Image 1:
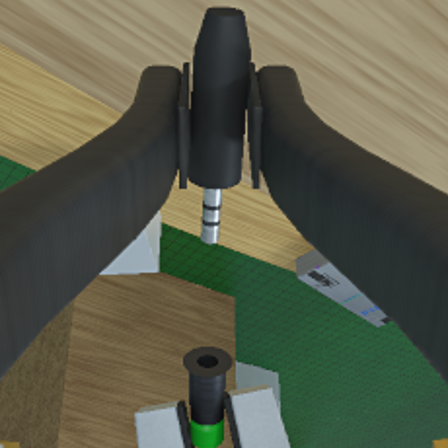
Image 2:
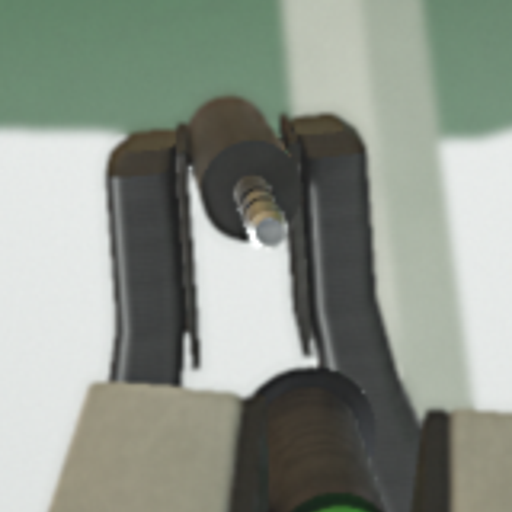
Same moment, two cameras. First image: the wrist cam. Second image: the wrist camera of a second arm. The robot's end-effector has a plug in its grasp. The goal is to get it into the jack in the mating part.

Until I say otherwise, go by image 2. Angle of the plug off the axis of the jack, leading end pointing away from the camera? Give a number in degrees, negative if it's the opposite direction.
0
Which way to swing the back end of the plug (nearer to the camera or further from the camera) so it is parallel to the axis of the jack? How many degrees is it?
0°
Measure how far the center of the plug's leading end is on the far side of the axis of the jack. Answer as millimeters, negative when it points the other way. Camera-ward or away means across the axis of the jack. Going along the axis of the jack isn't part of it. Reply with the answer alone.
-7
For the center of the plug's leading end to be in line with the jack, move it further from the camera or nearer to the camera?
further
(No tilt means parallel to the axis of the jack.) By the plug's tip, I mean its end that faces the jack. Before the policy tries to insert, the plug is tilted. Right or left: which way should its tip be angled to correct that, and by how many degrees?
Left, 3 degrees
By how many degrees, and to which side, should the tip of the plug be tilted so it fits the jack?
3° to the left
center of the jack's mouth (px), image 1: (207, 361)
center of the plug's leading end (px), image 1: (209, 240)
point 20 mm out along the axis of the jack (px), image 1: (208, 281)
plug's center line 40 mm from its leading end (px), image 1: (223, 43)
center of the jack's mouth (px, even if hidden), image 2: (305, 437)
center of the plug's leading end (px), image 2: (269, 232)
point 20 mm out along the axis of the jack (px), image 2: (280, 328)
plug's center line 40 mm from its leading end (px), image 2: (226, 135)
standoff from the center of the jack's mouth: 25 mm
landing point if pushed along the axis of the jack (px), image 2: (297, 341)
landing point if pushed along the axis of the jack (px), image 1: (208, 341)
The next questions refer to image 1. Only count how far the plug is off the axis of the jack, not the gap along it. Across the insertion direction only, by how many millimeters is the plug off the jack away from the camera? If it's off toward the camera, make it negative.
+7 mm
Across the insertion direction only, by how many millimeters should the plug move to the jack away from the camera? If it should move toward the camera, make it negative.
-7 mm
